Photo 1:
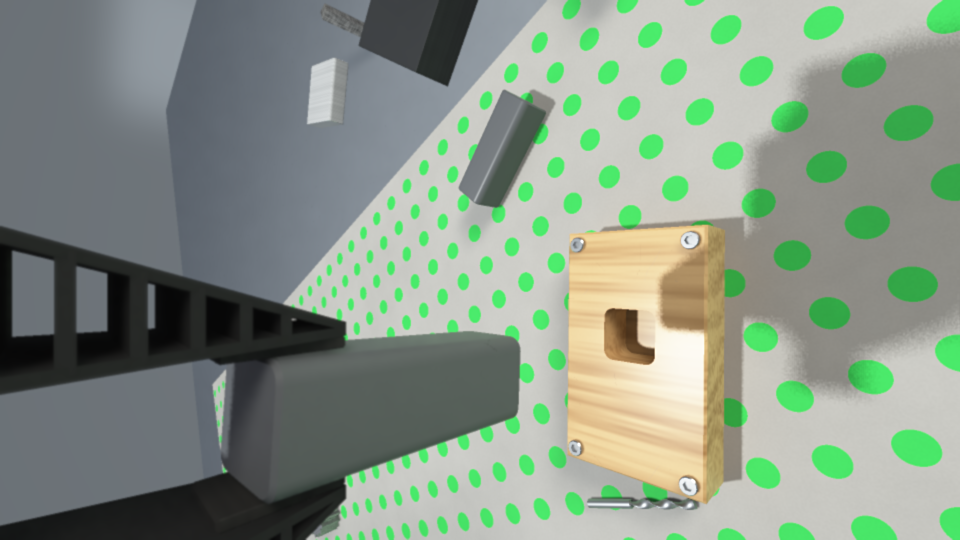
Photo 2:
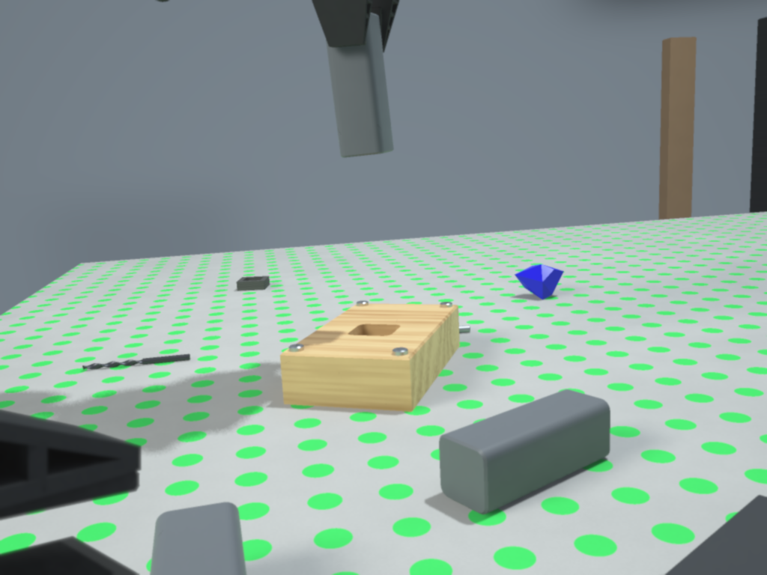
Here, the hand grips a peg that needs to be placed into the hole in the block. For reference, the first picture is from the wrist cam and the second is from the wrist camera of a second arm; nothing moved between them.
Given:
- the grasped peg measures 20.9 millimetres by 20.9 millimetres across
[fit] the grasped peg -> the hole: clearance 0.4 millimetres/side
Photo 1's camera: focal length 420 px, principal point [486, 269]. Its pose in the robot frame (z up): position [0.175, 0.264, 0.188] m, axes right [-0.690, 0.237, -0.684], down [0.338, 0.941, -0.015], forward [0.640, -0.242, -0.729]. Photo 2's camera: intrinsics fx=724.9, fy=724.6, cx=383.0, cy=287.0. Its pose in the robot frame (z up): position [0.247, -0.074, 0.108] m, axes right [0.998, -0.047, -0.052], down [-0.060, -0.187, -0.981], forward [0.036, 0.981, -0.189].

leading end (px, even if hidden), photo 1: [489, 372]
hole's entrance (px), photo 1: [628, 335]
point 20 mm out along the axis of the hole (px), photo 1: [605, 341]
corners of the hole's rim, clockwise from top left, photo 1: [604, 307], [655, 311], [655, 366], [603, 358]
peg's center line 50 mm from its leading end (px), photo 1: [307, 408]
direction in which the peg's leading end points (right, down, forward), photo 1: [0.64, 0.06, 0.76]
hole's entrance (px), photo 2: [374, 329]
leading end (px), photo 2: [367, 154]
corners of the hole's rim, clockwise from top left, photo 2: [345, 334], [360, 323], [402, 324], [389, 336]
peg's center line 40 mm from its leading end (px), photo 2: [356, 63]
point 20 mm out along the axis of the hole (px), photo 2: [372, 288]
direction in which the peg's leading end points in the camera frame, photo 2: [0.12, 0.97, 0.22]
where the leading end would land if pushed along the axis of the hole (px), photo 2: [377, 328]
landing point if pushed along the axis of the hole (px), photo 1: [626, 339]
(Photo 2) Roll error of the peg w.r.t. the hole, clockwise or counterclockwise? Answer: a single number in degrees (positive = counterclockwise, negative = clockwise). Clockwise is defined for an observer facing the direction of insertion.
0
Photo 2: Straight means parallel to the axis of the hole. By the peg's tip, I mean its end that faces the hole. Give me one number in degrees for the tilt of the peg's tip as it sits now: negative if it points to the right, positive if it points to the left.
-4°
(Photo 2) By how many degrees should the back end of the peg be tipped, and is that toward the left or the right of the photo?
4°, toward the right.
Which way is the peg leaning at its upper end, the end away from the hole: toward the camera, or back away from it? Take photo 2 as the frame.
Toward the camera
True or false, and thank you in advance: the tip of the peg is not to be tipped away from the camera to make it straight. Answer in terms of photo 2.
True
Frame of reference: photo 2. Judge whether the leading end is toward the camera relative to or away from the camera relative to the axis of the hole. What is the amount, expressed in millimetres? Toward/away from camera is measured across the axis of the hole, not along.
away, 1.2 mm
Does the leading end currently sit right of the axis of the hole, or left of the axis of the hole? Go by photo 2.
right
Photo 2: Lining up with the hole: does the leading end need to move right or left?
left
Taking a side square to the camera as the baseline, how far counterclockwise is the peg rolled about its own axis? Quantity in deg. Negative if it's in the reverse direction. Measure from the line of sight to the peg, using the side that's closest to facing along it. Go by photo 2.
-18
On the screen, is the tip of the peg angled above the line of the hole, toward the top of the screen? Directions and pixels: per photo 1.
No
